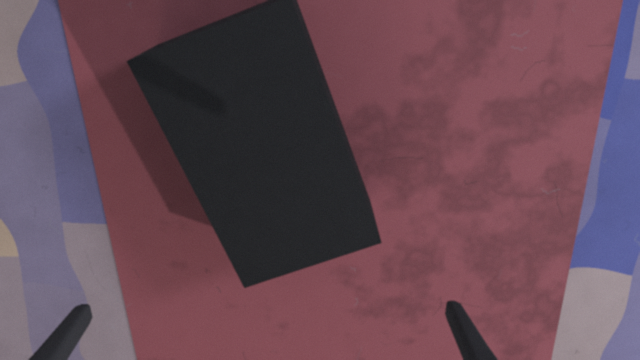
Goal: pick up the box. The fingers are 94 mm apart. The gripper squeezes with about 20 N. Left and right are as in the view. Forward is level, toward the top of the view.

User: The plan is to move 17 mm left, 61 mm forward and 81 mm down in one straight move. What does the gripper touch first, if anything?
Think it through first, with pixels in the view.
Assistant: Path of the gripper's tip: [270, 309] to [232, 35]
Height above the table: 110 mm to 29 mm
Nothing is in the way.
Answer: Nothing
